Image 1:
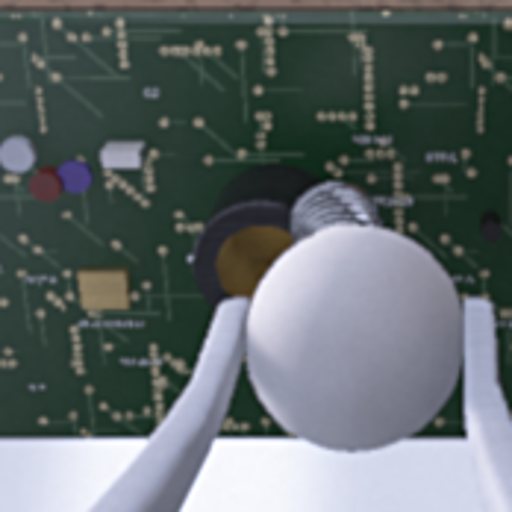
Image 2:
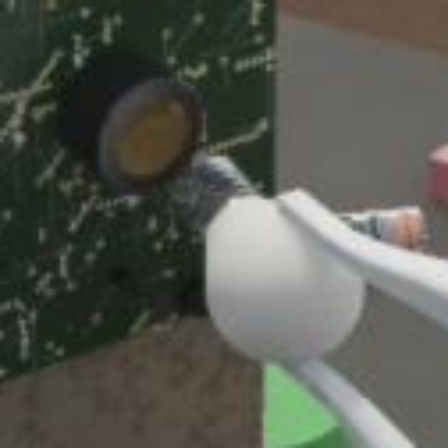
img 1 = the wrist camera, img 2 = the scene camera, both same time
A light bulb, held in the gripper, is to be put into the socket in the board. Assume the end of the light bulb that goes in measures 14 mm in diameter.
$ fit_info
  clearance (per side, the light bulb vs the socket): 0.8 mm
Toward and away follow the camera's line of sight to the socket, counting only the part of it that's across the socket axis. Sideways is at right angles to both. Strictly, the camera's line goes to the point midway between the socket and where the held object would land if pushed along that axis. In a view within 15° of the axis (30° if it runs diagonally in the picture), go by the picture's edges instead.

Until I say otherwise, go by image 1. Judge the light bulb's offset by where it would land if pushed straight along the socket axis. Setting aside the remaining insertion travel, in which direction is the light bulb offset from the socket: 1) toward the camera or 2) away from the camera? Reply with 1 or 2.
1

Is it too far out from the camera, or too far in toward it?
Too far in toward the camera, 12.9 mm.

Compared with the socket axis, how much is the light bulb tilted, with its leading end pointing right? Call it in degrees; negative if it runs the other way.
-11.9

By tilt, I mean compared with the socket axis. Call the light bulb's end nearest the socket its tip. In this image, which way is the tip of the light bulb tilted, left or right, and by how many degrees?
Left, 11.9 degrees
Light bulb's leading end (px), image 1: (334, 218)
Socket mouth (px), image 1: (264, 268)
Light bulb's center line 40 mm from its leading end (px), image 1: (364, 379)
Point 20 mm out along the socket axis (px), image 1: (241, 338)
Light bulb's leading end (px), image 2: (201, 182)
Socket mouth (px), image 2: (152, 137)
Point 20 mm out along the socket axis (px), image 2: (210, 183)
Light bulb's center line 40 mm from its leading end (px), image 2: (309, 315)
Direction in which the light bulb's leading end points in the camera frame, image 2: [-0.51, -0.55, 0.66]
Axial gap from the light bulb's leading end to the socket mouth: 1.5 mm
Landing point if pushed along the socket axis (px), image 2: (197, 178)
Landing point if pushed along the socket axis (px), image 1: (335, 214)

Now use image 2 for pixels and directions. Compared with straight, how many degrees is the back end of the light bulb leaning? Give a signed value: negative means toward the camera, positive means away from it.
+6.5°

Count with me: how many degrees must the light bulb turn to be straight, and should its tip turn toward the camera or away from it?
6.5 degrees, away from the camera.
